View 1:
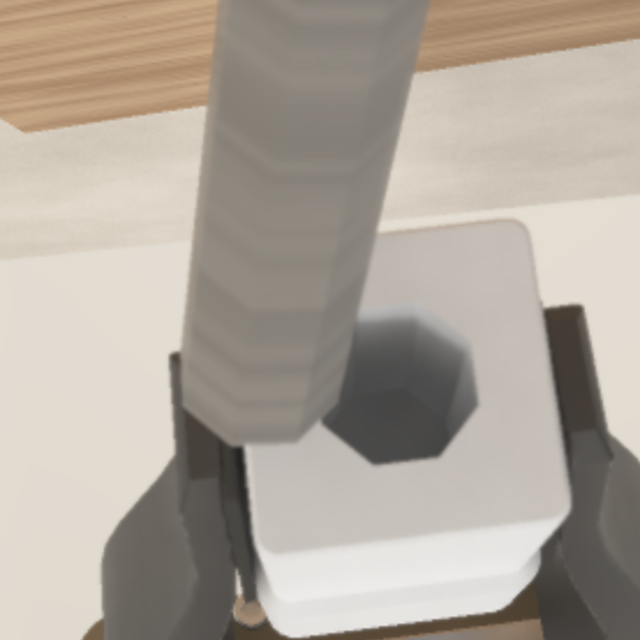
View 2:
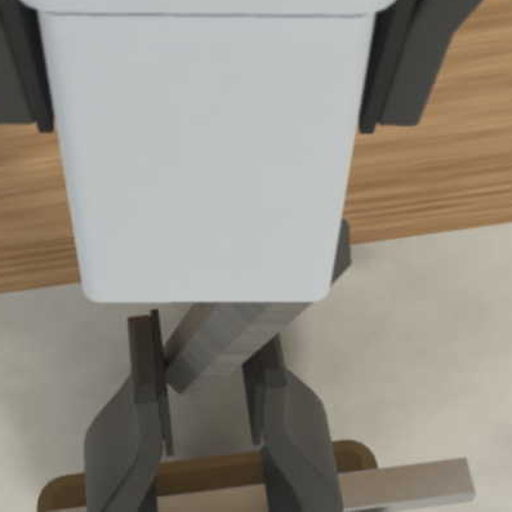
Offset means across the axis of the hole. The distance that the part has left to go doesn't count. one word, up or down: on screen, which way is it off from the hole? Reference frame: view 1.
down

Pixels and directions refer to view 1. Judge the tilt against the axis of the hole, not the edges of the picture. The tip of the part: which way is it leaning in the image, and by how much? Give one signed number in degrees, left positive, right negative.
6°

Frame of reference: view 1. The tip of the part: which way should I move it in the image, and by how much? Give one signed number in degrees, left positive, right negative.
-6°

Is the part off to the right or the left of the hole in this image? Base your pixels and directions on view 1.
The left

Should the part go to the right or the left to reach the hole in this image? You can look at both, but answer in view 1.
The right

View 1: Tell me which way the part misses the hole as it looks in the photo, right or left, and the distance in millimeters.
Left, 11 millimeters

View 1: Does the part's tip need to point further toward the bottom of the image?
No

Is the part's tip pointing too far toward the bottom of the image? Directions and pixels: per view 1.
Yes

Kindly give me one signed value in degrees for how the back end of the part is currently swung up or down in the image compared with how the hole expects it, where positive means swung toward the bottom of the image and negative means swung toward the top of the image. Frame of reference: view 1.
-20°
